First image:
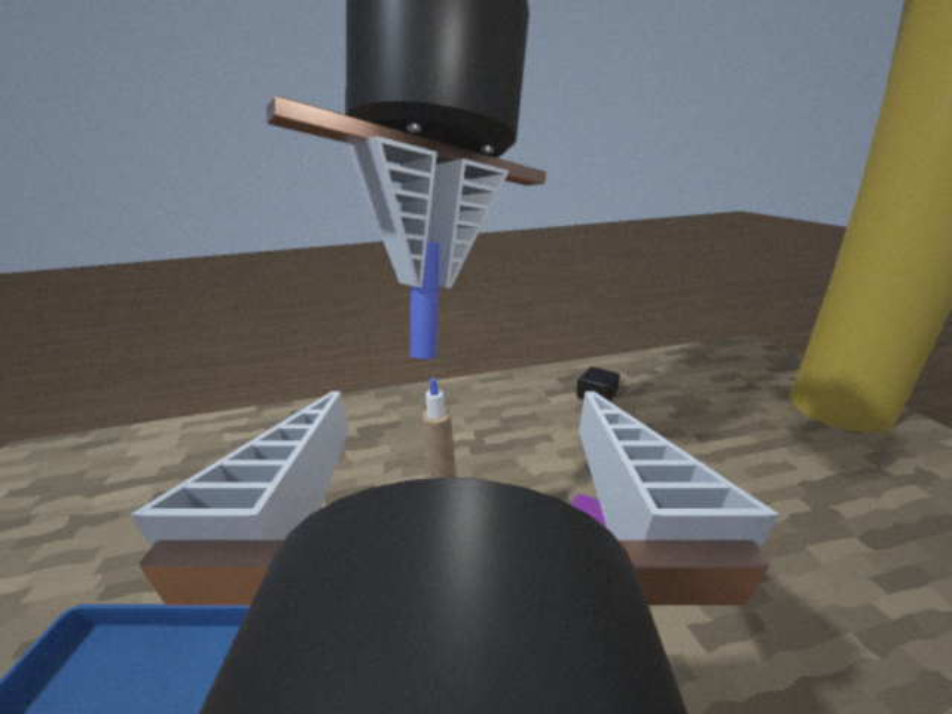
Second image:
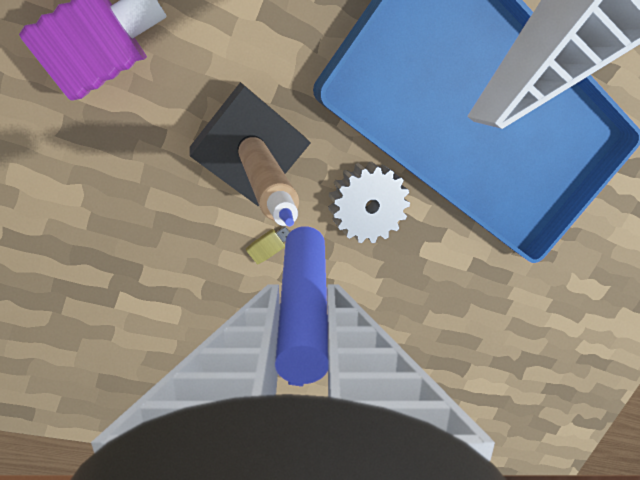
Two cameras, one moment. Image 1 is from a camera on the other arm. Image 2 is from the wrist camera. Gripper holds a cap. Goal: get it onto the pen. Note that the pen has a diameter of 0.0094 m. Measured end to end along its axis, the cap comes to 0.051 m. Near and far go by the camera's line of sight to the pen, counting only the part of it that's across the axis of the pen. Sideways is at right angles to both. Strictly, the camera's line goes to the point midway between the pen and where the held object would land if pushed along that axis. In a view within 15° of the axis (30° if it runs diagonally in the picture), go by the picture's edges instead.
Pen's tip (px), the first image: [432, 379]
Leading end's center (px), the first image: [423, 356]
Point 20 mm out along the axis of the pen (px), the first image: [428, 342]
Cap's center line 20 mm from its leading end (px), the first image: [424, 313]
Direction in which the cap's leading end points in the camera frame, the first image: [-0.04, 0.98, 0.21]
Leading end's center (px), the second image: [305, 242]
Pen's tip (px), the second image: [289, 222]
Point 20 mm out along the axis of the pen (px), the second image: [302, 246]
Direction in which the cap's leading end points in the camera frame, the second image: [-0.01, -0.53, 0.85]
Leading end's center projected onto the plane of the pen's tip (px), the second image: [297, 228]
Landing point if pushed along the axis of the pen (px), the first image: [426, 379]

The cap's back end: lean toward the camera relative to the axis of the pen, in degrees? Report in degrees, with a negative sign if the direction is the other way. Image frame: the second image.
-3.1

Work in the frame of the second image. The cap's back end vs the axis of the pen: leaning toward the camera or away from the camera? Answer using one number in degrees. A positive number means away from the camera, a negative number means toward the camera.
3.1

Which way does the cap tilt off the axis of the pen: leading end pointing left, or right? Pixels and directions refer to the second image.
Right

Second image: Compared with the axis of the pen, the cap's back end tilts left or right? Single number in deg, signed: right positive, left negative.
-15.5

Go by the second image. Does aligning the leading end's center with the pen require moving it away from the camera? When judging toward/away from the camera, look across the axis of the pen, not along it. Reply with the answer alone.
No

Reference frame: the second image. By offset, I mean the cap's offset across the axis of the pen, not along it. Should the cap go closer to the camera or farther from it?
Closer

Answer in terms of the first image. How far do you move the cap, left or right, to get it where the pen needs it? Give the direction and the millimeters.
3.2 mm right
